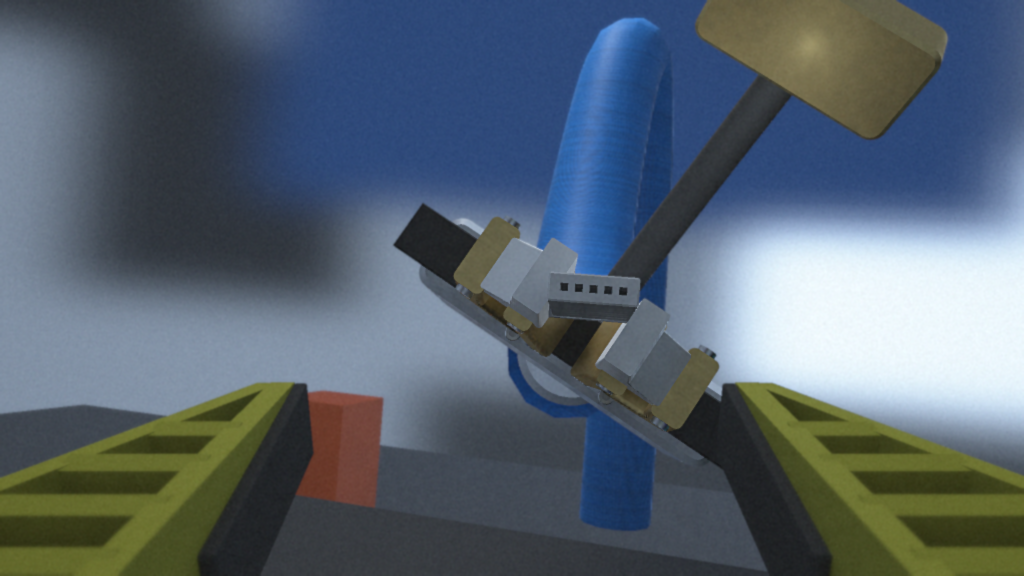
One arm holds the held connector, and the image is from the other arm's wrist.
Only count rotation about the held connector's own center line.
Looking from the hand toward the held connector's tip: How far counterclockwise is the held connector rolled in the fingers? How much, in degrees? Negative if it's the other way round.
-29
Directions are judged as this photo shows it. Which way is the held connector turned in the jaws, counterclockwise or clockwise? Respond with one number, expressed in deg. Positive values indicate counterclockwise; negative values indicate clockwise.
29
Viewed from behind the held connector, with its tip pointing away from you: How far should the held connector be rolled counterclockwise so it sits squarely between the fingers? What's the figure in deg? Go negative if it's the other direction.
29
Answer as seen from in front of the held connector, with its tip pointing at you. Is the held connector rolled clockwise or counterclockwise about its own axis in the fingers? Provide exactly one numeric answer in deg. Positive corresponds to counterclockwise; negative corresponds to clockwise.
29
